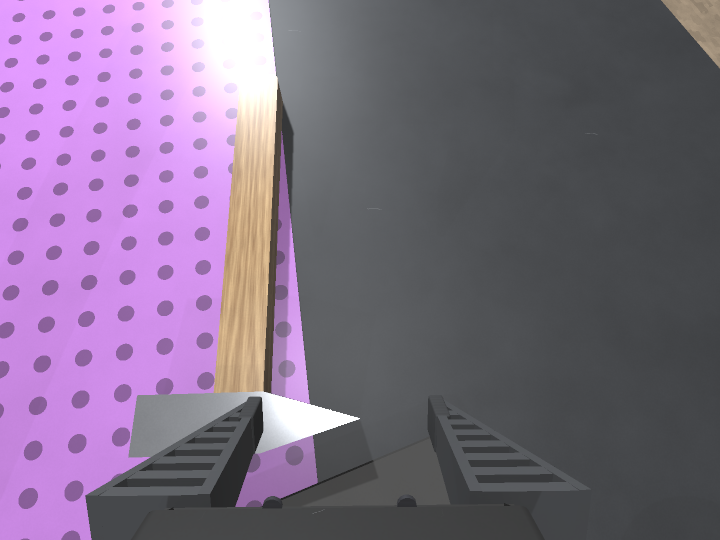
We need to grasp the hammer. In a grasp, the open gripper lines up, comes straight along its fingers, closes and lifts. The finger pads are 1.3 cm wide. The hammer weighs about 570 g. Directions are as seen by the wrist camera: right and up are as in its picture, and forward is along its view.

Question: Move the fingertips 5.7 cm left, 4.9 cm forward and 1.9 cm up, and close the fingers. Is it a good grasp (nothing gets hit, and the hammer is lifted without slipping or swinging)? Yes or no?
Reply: Yes

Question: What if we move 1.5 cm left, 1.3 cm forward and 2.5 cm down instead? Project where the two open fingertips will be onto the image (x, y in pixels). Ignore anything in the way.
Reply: (236, 458) and (389, 457)

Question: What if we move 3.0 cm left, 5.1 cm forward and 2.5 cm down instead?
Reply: (230, 426) and (357, 425)

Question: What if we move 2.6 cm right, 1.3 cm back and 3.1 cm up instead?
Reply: (322, 344) and (500, 343)

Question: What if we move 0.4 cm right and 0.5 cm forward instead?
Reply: (275, 409) and (434, 408)

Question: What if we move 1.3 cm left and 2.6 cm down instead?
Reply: (230, 477) and (395, 476)

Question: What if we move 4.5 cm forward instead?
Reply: (283, 382) and (413, 381)

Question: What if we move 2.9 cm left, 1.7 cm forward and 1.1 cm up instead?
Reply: (207, 376) and (356, 374)
